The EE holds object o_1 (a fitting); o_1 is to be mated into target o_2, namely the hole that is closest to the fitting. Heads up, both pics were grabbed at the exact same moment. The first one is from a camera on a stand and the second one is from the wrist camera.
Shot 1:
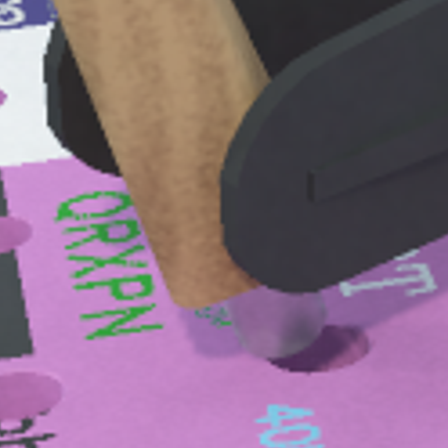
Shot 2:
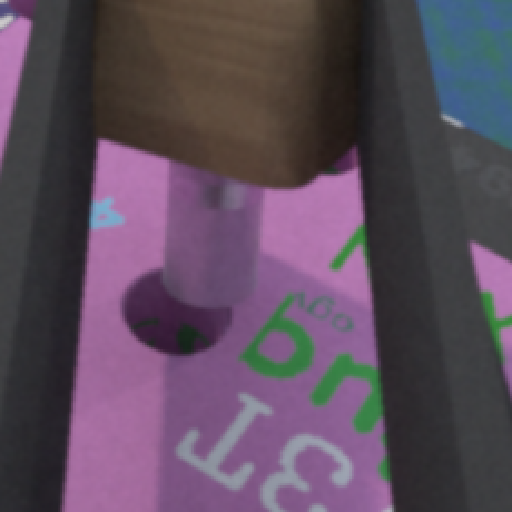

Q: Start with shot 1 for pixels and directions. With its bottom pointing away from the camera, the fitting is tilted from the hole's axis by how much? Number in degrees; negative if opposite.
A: 16
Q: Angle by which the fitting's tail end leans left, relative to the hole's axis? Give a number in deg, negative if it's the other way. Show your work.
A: Bottom at (283, 326)
30 mm back along its center line: (180, 92)
If it were straight, that would be at (250, 29)
The difference has a component of 75.0 px left
At about 11.29 px/mm, that's 75.0 / 11.29 = 6.6 mm
Its tail end leans asin(6.6 / 30) = 13° that way, so its bottom points right
So: 13
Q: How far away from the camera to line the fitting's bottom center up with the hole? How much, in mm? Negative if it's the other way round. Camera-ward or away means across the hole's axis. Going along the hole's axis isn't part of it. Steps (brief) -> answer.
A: Shot 1: bottom at (283, 326), hole at (318, 346)
Shot 2: bottom at (209, 284), hole at (176, 310)
Let g be the gap along the axis, d the offset away from shot 1's camera, and s the offset to the right in shot 1
s ≈ -3.0 mm
In shot 1 it looks 2.3 mm out along the axis: 0.89 g + 0.46 d = 2.3
In shot 2 it looks 2.4 mm across the axis (right is positive): 0.88 d - 0.48 s = 2.4
Solving: g = 2.0 mm, d = 1.1 mm
So: -1.1
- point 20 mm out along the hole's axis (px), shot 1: (297, 152)
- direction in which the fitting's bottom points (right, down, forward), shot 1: [0.28, 0.69, 0.67]
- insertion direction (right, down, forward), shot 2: [-0.18, 0.75, 0.63]
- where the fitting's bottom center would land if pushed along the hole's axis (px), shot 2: (206, 298)
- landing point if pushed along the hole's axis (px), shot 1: (285, 344)
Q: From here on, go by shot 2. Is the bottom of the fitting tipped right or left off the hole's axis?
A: right
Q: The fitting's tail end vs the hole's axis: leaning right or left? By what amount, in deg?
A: left, 8°
